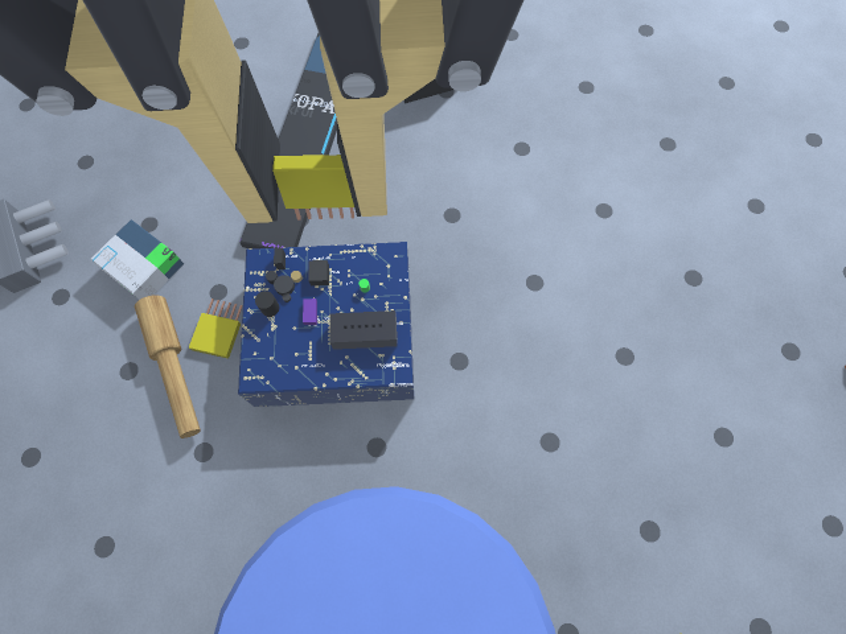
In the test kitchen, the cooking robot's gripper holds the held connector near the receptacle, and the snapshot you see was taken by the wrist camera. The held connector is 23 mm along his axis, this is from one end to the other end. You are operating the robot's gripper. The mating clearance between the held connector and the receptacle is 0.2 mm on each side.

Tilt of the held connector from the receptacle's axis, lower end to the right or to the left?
Left
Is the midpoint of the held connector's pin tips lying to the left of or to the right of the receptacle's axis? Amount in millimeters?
1 mm left
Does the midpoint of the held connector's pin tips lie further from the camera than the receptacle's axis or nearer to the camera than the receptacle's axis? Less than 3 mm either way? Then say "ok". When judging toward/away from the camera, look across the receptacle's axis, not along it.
ok
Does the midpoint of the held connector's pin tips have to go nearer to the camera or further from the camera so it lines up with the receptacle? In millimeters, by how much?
1 mm further
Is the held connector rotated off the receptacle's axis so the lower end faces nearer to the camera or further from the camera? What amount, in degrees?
1.0 degrees further
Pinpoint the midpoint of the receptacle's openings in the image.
(362, 326)
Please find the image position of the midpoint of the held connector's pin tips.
(326, 217)
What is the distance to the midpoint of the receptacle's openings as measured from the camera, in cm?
22.8 cm
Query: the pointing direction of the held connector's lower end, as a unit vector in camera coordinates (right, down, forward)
[-0.03, 0.34, 0.94]
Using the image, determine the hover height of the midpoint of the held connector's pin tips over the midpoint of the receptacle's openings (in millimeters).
82
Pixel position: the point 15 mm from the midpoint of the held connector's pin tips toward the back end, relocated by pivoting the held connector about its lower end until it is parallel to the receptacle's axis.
(315, 183)
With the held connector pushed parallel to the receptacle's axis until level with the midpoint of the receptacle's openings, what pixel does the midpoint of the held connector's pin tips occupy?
(362, 330)
